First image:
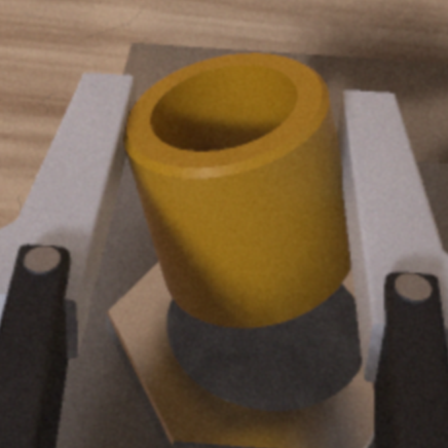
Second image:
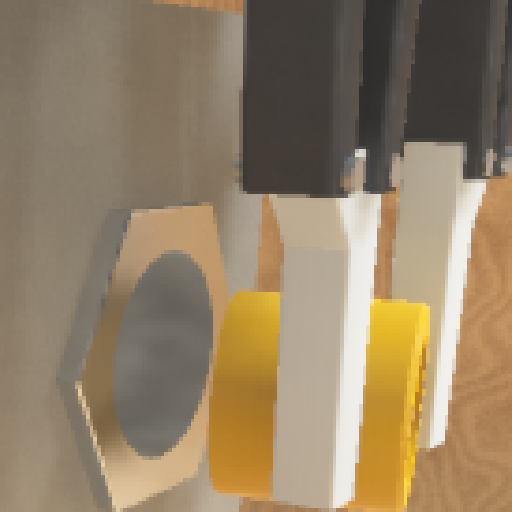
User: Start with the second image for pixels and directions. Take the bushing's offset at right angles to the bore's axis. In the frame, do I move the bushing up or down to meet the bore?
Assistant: up
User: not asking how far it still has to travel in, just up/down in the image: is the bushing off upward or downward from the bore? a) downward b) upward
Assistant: a
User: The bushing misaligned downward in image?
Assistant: Yes
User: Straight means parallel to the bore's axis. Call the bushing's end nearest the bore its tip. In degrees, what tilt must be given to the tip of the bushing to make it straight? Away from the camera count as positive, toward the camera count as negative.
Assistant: +14°
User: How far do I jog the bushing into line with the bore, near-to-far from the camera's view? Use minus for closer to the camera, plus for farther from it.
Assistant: -3.4 mm
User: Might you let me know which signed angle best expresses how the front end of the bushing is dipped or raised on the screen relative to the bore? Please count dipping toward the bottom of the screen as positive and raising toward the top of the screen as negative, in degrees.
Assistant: +3°
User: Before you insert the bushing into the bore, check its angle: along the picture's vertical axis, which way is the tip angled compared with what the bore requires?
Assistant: Down
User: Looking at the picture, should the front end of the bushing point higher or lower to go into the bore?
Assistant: higher
